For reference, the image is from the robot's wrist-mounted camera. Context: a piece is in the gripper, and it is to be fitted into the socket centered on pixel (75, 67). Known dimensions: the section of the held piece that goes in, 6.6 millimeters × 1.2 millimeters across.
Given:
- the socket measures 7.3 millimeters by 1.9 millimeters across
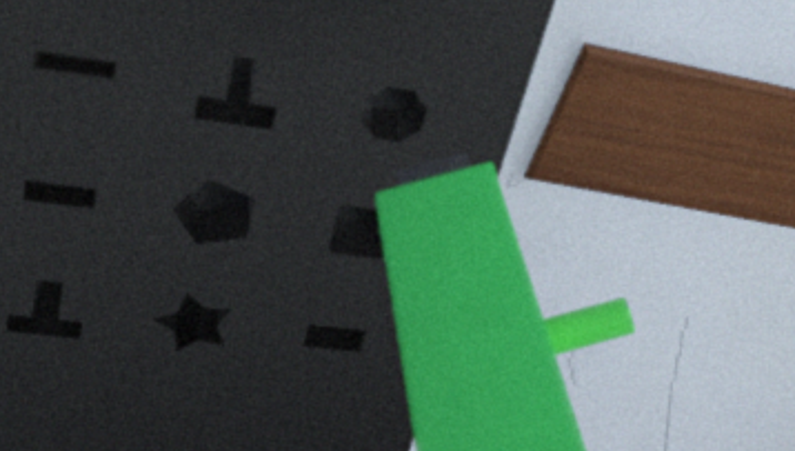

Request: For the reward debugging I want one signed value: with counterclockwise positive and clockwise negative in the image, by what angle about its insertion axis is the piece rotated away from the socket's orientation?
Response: 26°

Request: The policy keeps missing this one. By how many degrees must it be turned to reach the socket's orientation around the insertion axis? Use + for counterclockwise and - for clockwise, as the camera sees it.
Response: -26°

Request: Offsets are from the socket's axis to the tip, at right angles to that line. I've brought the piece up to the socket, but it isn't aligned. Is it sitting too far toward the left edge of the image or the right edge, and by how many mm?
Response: The right edge, 34.3 mm

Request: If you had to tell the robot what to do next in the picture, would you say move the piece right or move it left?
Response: I'd say move it left.

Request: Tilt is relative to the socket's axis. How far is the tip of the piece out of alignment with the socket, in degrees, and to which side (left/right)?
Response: 2 degrees, left
